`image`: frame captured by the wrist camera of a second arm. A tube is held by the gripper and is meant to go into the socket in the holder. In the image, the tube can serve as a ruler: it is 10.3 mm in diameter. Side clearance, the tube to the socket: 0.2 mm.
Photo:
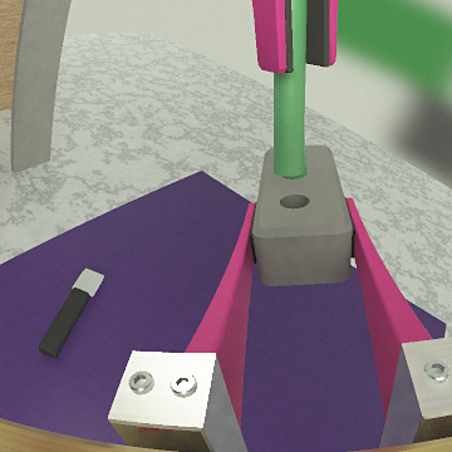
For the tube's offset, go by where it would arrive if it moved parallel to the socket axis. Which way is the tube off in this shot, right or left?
It's off to the left.

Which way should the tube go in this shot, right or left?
It should go right.

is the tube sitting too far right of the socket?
no

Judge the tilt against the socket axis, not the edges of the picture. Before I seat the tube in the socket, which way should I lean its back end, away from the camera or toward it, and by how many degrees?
Toward the camera, by 6 degrees.

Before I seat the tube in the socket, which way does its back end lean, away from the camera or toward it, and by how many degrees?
Away from the camera, by 6 degrees.

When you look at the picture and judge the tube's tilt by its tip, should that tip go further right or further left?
The tip should go further right.

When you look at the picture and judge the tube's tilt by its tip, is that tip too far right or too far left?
The tip is too far left.

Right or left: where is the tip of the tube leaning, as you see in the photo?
left
